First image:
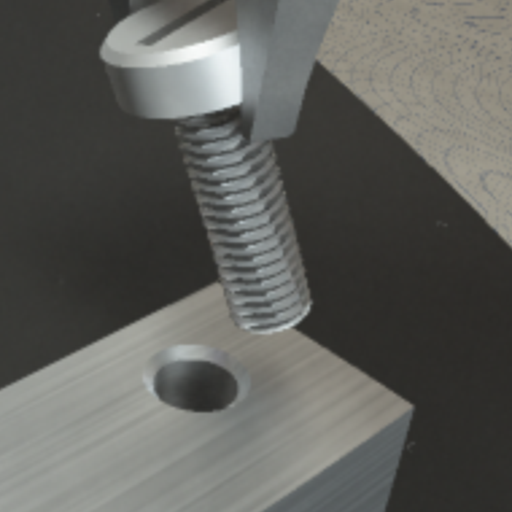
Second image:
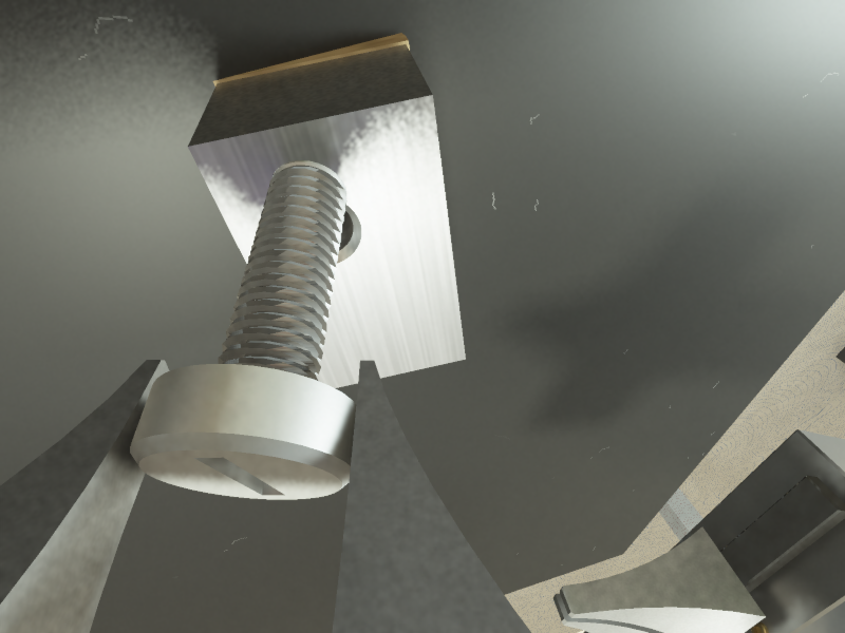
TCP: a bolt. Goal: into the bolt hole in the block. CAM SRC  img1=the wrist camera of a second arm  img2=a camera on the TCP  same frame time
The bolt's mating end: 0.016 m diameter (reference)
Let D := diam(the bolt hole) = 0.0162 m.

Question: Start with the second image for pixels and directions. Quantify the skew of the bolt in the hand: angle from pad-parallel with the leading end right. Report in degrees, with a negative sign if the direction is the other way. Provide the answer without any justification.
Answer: 3
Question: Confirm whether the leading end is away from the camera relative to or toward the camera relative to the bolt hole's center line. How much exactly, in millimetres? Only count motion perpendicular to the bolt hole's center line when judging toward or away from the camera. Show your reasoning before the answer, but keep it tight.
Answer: The second image: leading end at (310, 189), bolt hole at (320, 232)
The first image: leading end at (271, 309), bolt hole at (196, 377)
Let g be the gap along the axis, d the offset away from the second image's camera, and s the offset to the right in the second image
s ≈ -2.3 mm
In the second image it looks -8.9 mm out along the axis: 0.54 g + 0.84 d + 0.01 s = -8.9
In the first image it looks 14.0 mm out along the axis: 0.79 g - 0.32 d - 0.52 s = 14.0
Solving: g = 9.5 mm, d = -16.7 mm
=> toward, 16.7 mm
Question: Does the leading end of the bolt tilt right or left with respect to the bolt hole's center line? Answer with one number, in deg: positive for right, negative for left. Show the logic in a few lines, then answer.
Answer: Leading end at (310, 189)
50 mm back along its center line: (258, 420)
If it were straight, that would be at (307, 371)
The difference has a component of 54.3 px left
At about 7.38 px/mm, that's 54.3 / 7.38 = 7.4 mm
Its tail end leans asin(7.4 / 50) = 9° that way, so its leading end points right
=> 9
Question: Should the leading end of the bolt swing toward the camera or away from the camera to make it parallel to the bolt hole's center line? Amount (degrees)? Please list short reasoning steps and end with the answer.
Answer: If it were straight, the bolt would be seen about 28° from end-on
It's seen about 45° from end-on
Its tail end leans 45 - 28 = 17° away from the camera, so its leading end points toward the camera
=> away, 17°
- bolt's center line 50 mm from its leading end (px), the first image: (202, 65)
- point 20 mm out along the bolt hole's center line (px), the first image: (204, 286)
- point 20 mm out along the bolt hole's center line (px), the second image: (321, 283)
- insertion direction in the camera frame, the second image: [-0.16, -0.67, 0.72]
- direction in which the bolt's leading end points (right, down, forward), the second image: [0.03, -0.84, 0.54]
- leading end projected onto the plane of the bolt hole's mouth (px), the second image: (310, 168)
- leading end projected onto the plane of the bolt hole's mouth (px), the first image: (265, 350)
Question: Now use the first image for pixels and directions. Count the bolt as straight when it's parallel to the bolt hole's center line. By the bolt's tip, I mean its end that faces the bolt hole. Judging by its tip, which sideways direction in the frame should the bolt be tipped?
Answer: Left
